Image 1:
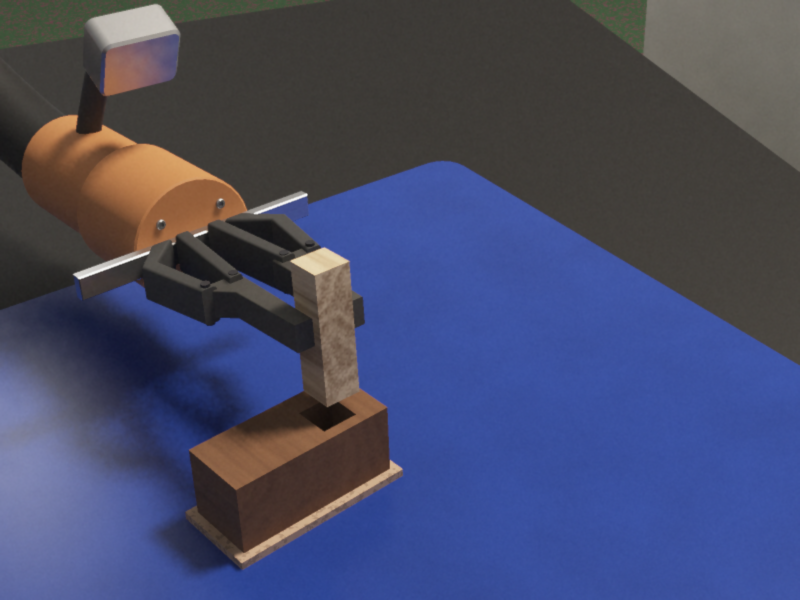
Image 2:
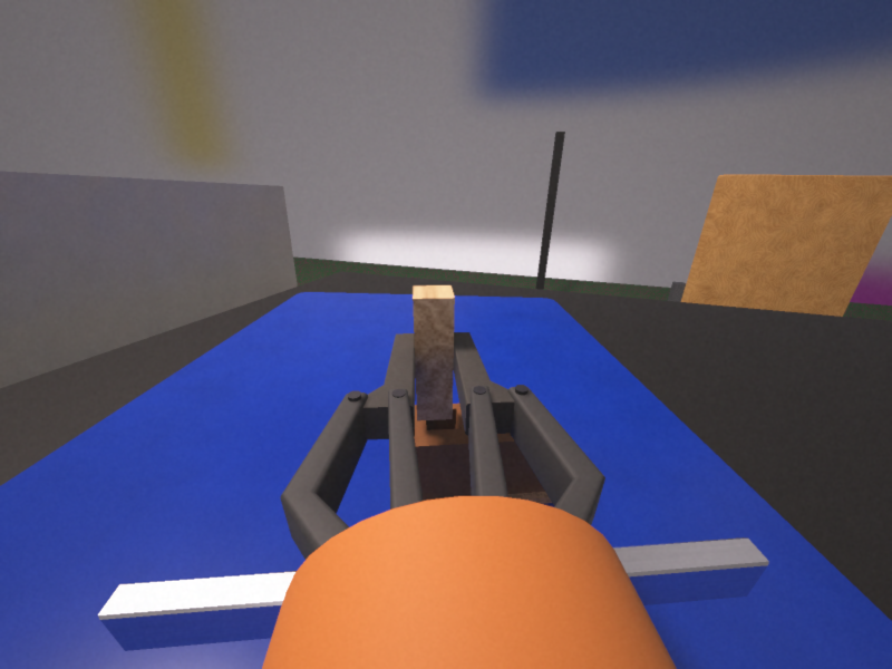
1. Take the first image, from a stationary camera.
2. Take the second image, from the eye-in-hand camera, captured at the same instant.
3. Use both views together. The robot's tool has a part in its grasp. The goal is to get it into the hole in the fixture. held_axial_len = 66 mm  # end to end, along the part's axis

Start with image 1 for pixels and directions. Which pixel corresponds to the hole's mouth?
(327, 413)
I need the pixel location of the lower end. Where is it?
(331, 391)
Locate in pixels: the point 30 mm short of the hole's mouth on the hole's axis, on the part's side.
(323, 359)
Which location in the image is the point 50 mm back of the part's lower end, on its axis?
(322, 294)
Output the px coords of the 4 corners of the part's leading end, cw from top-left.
(303, 390), (335, 375), (359, 391), (327, 407)
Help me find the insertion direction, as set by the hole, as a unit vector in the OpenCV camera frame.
[0.03, 0.84, 0.54]
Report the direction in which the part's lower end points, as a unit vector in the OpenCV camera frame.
[0.05, 0.87, 0.48]
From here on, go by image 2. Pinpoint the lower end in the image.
(433, 408)
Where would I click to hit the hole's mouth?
(442, 419)
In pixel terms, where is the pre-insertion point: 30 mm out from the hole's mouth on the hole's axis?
(443, 371)
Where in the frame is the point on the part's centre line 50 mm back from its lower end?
(433, 324)
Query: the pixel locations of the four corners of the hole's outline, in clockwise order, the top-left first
(424, 410), (456, 408), (461, 428), (426, 430)
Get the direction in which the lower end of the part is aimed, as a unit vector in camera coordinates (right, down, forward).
[-0.01, 0.90, 0.43]
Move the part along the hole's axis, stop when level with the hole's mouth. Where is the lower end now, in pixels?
(433, 422)
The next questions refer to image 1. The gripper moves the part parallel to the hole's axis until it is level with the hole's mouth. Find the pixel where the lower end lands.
(332, 406)
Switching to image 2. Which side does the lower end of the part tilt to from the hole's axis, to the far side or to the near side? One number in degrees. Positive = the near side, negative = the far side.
-4
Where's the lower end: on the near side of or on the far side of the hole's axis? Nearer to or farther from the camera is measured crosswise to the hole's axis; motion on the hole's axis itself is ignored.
Near side
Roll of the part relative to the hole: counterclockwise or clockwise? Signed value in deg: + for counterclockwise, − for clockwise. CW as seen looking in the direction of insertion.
-2
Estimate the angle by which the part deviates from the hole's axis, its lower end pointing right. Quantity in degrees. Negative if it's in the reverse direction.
1
